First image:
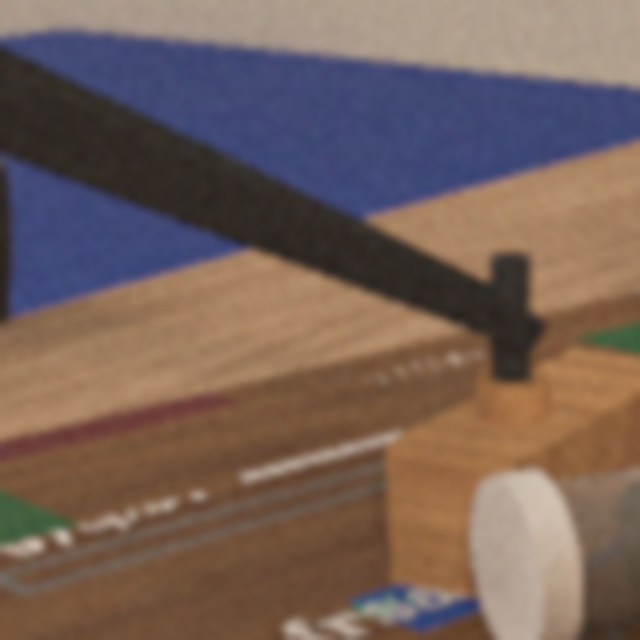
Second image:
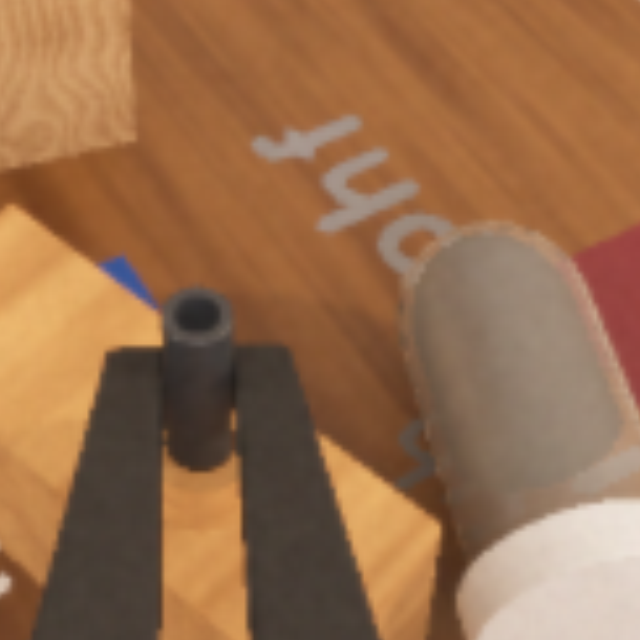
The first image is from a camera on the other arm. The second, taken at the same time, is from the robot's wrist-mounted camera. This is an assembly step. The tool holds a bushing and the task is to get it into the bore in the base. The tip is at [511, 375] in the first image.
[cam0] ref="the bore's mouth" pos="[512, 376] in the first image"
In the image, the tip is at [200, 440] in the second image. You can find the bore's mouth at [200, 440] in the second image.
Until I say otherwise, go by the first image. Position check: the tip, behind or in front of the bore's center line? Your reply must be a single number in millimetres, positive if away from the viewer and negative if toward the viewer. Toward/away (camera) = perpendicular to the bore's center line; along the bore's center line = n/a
0
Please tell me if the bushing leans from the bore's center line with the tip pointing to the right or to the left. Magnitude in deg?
0 degrees
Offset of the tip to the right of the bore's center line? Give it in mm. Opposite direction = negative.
0
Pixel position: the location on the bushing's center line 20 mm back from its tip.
[510, 260]
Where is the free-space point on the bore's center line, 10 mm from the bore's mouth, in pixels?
[511, 319]
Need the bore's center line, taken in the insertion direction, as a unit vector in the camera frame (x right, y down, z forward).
[-0.03, 0.94, 0.35]
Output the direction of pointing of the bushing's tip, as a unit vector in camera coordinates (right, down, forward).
[-0.04, 0.94, 0.34]
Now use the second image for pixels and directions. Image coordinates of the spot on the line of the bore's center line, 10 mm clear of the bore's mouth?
[198, 382]
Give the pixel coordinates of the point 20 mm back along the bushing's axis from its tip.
[197, 319]
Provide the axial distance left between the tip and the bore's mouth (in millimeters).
0 mm
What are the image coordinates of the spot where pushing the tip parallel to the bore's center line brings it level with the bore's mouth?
[200, 441]
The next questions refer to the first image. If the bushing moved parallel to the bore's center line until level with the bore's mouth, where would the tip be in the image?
[511, 376]
